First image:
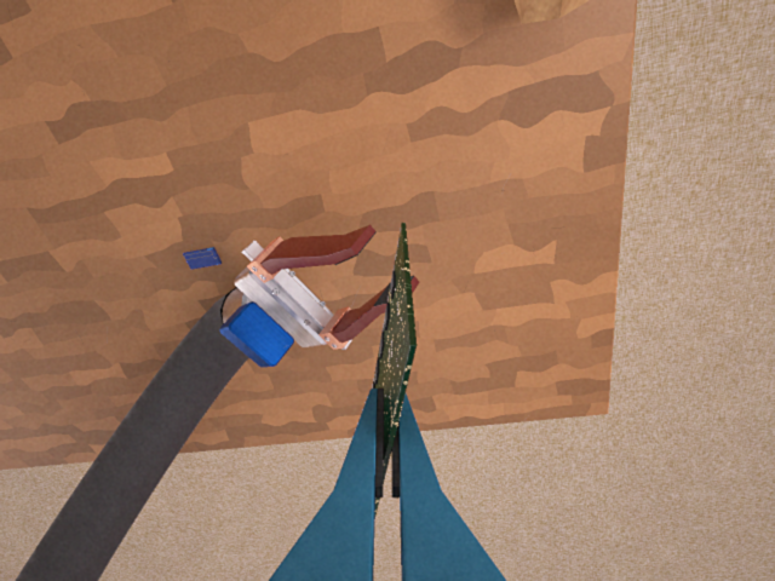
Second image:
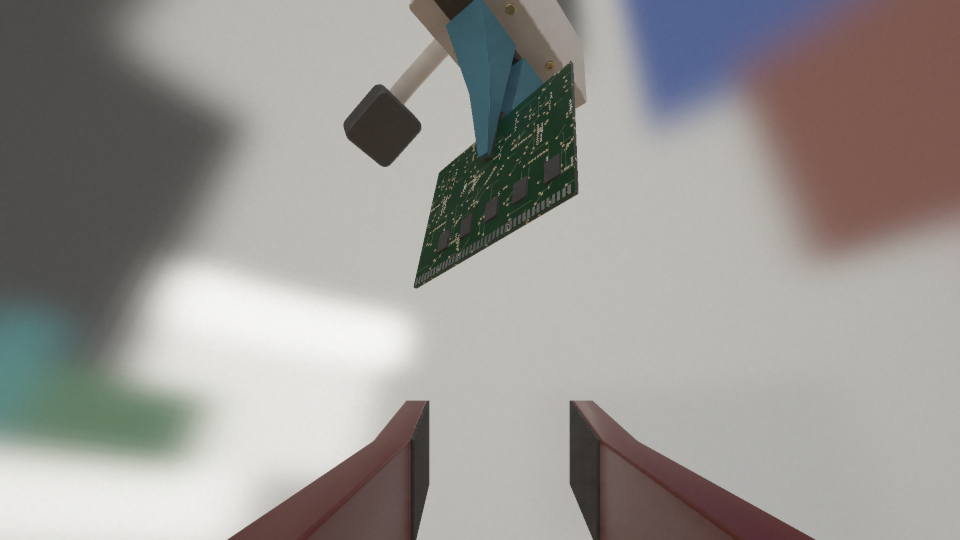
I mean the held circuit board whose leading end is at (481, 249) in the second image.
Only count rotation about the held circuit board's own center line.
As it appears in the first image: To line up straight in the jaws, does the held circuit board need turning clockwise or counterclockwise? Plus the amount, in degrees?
counterclockwise, 8°
